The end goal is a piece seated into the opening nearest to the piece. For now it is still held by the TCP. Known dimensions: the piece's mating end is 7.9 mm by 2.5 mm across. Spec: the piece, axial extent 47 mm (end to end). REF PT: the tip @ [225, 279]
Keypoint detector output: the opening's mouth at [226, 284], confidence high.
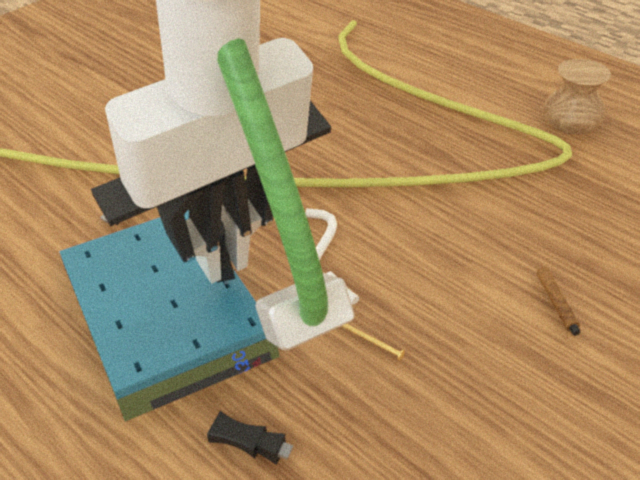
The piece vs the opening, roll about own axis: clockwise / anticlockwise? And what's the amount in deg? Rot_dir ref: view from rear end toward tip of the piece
Hard to tell from this view: probably between 20° clockwise and 10° anticlockwise. A closer look or another angle would help.

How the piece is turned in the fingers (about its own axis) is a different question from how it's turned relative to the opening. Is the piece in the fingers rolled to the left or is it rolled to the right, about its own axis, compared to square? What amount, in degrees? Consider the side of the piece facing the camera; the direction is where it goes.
Can't tell exactly from this view: somewhere between 26° left and 5° right. I'd look again from closer, or from another side.

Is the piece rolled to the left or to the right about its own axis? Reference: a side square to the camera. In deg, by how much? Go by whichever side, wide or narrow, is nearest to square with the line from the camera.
Can't tell exactly from this view: somewhere between 5° left and 26° right. I'd look again from closer, or from another side.

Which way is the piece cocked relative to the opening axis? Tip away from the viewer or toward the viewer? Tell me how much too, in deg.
Away, 6°

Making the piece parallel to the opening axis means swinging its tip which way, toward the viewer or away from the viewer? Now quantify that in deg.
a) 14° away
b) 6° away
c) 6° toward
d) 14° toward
c

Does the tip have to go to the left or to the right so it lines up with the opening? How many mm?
0.0 mm
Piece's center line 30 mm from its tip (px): [219, 246]
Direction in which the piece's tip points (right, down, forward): [0.05, 0.73, 0.68]
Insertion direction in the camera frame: [0.07, 0.79, 0.61]
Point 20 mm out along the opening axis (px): [222, 260]
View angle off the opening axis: 50°
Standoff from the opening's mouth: 3.7 mm
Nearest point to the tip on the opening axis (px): [225, 279]
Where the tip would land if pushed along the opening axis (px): [226, 284]
